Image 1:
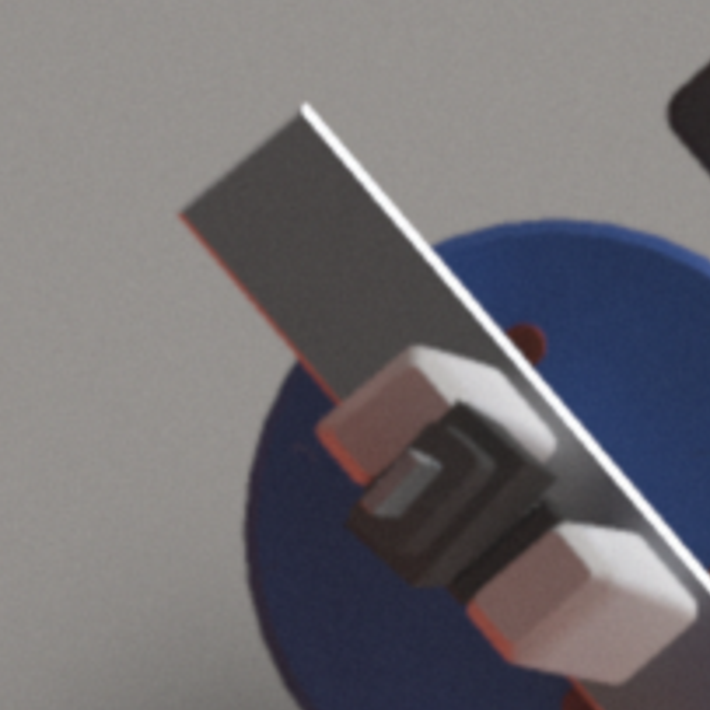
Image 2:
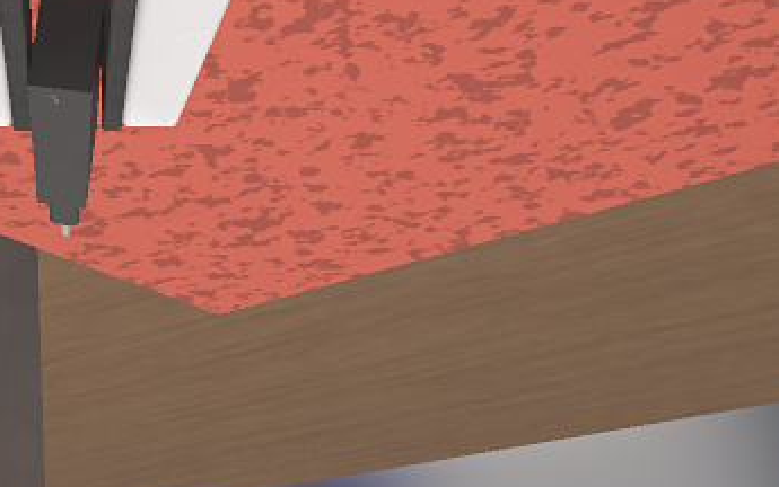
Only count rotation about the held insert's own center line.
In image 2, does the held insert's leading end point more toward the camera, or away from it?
away
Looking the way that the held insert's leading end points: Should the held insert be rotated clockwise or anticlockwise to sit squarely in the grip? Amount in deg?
anticlockwise, 7 degrees
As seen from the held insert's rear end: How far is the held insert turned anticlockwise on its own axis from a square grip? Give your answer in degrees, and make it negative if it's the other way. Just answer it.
-7
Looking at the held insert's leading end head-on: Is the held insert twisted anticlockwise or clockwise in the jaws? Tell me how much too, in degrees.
anticlockwise, 7 degrees
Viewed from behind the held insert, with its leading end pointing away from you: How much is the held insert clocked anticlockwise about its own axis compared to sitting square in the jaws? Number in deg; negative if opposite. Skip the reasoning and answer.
-7
